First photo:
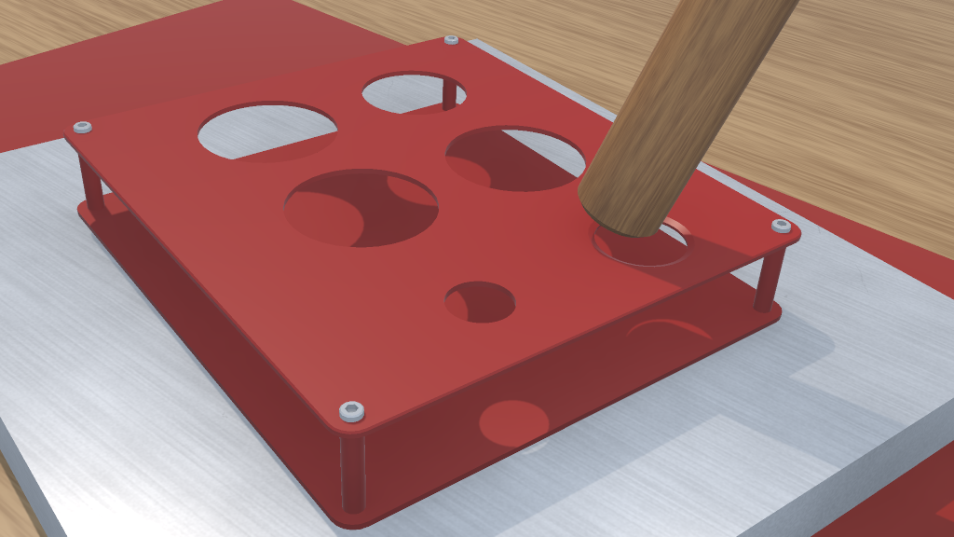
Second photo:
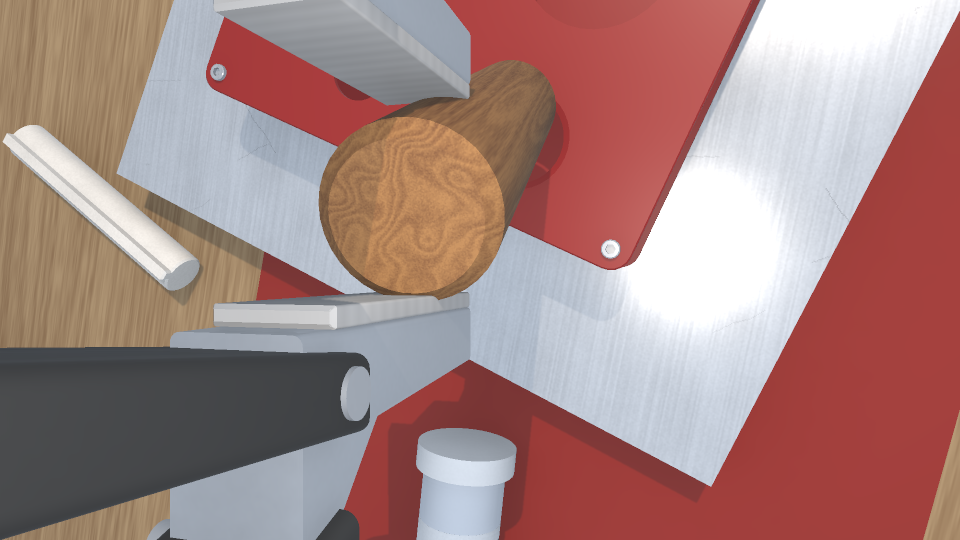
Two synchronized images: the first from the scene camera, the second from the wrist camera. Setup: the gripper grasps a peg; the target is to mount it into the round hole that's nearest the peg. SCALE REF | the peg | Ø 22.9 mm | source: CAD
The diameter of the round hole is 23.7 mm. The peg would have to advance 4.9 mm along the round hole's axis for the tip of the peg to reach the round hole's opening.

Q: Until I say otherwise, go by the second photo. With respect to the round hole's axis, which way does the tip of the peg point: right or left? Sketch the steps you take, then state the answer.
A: Tip at [511, 105]
50 mm back along its center line: [480, 139]
If it were straight, that would be at [443, 53]
The difference has a component of 31.4 px right
At about 5.04 px/mm, that's 31.4 / 5.04 = 6.2 mm
Its rear end leans asin(6.2 / 50) = 7° that way, so its tip points left
So: Left
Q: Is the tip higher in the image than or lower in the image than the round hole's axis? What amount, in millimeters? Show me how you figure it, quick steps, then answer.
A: Tip at [511, 105], round hole at [518, 138]
Gap along the axis ≈ 4.9 mm
Pushed straight in, it lands at [516, 109]
Its miss has a component of 28.8 px up in the image
Scale that way ≈ 3.81 px/mm
Offset = 28.8 / 3.81 = 7.6 mm
So: Higher, 7.6 mm
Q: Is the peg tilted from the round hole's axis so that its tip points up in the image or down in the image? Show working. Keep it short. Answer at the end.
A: Tip at [511, 105]
50 mm back along its center line: [480, 139]
If it were straight, that would be at [443, 53]
The difference has a component of 84.7 px down in the image
At about 5.36 px/mm, that's 84.7 / 5.36 = 15.8 mm
Its rear end leans asin(15.8 / 50) = 18° that way, so its tip points up in the image
So: Up
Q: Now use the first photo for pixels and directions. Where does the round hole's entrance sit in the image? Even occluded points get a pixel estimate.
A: [641, 237]
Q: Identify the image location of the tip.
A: [614, 213]
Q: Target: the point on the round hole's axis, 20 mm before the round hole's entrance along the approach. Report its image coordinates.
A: [651, 167]
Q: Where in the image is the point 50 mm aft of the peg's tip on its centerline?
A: [713, 43]
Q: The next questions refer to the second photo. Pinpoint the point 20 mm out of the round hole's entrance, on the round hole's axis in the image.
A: [498, 125]
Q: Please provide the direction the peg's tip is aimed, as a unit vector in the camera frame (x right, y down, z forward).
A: [0.16, -0.35, 0.92]
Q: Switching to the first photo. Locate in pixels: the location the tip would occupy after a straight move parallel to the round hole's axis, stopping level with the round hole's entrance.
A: [612, 229]
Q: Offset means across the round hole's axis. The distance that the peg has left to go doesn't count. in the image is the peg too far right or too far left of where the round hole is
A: too far left
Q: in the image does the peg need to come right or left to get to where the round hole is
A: right
